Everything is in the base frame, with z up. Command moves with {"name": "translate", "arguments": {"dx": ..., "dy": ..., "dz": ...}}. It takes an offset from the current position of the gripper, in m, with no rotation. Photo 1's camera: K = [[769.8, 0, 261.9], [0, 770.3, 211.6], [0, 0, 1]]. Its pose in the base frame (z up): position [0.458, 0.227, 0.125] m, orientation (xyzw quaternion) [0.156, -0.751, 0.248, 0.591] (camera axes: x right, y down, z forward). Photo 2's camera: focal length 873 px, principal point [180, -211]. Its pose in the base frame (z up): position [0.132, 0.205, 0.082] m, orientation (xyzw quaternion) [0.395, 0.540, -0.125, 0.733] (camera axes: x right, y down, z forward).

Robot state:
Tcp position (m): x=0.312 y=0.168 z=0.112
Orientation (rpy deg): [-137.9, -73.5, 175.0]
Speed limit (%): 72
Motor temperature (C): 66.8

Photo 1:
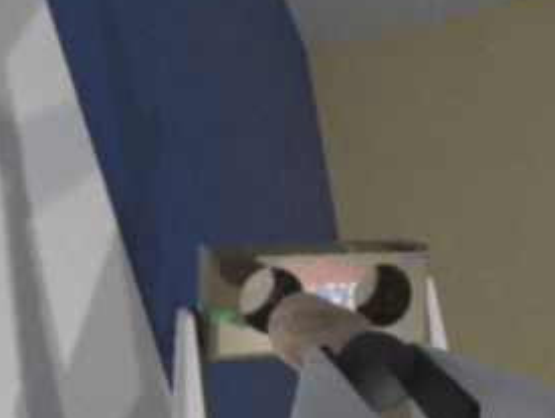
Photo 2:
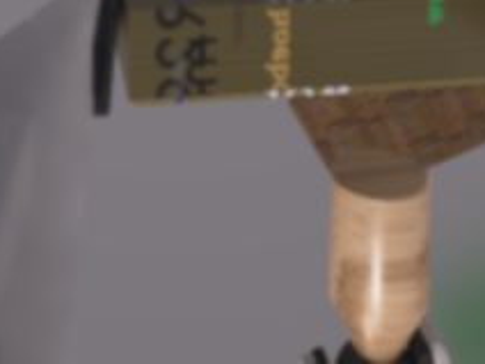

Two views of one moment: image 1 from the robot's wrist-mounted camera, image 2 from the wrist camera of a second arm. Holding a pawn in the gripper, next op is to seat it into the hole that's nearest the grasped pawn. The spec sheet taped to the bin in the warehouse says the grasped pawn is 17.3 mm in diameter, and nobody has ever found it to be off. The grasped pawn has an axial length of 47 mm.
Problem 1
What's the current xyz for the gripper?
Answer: x=0.312 y=0.168 z=0.112

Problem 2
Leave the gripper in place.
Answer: {"name": "translate", "arguments": {"dx": 0.000, "dy": 0.000, "dz": 0.000}}

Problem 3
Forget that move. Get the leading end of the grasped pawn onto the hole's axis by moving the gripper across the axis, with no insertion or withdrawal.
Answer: {"name": "translate", "arguments": {"dx": 0.002, "dy": -0.002, "dz": 0.000}}
